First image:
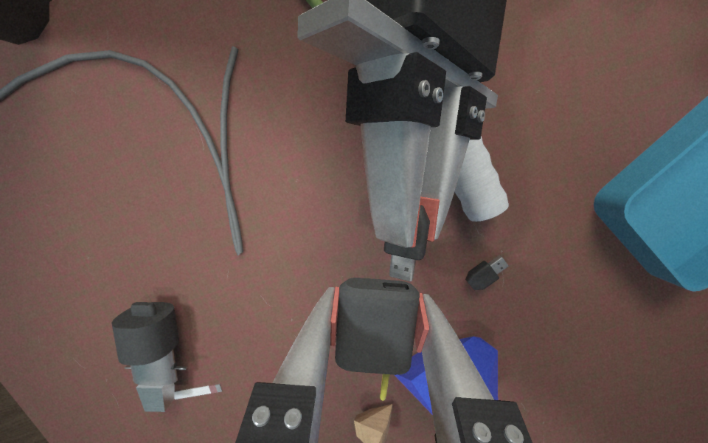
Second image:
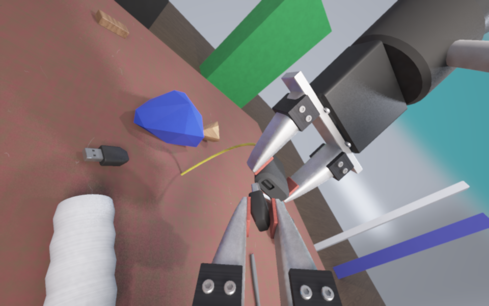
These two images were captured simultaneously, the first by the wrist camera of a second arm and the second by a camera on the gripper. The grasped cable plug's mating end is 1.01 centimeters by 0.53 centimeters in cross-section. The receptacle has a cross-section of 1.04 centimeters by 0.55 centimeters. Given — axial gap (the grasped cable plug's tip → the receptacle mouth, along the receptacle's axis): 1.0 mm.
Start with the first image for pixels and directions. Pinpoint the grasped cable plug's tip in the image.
[401, 276]

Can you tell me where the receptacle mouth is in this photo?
[395, 286]

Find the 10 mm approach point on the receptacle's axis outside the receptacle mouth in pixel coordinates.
[398, 262]

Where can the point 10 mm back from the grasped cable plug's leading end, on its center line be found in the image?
[403, 255]

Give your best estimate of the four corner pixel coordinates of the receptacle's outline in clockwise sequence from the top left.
[382, 282], [407, 284], [409, 290], [383, 288]

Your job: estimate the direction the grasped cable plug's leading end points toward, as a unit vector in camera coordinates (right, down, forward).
[-0.06, 0.95, 0.30]

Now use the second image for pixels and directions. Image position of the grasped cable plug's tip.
[256, 188]

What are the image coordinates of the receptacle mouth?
[267, 184]

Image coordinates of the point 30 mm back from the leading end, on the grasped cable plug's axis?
[261, 223]

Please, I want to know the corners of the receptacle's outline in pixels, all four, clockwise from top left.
[260, 182], [266, 178], [275, 187], [269, 190]

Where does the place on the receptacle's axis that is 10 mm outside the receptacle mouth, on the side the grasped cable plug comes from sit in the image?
[268, 195]

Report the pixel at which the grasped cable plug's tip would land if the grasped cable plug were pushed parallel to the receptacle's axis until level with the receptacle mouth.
[256, 187]

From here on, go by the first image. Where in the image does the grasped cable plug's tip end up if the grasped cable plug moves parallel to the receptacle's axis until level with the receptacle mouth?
[400, 278]

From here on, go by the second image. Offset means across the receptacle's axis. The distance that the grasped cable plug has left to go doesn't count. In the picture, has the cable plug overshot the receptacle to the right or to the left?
It has overshot to the left.

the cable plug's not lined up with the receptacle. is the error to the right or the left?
to the left

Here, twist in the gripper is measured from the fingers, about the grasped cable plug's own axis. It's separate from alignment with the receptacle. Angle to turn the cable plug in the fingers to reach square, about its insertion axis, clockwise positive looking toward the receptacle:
+22°

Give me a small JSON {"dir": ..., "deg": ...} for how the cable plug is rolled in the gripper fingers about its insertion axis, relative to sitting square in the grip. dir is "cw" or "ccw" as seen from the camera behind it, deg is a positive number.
{"dir": "ccw", "deg": 22}

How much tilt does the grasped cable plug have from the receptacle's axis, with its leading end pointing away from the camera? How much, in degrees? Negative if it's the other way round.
3

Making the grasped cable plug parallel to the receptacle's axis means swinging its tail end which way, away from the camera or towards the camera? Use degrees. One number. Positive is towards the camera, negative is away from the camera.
-3

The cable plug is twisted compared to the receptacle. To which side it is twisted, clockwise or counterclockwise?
Clockwise

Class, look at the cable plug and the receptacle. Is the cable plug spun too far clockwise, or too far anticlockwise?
clockwise

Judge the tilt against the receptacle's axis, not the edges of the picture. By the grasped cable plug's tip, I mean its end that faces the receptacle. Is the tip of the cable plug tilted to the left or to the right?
The tip is tilted to the left.

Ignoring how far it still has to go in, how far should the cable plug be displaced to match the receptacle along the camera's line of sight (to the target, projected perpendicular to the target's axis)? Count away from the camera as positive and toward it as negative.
-1.6 mm
